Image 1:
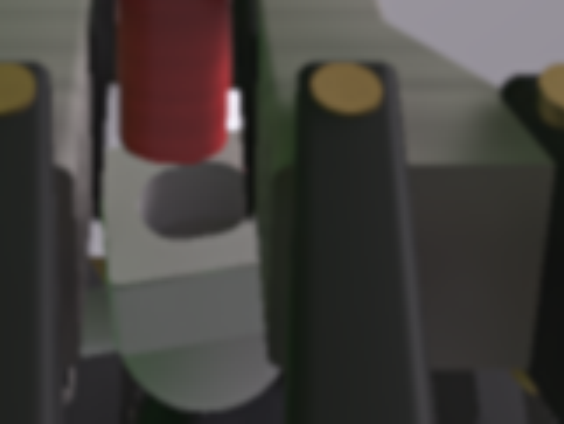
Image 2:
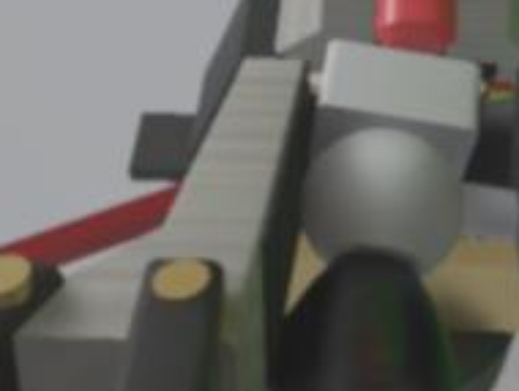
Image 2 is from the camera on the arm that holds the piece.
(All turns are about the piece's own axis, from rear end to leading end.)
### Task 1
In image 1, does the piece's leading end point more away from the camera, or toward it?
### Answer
Toward
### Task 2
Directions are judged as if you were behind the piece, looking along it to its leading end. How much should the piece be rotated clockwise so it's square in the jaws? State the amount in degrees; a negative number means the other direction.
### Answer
-8
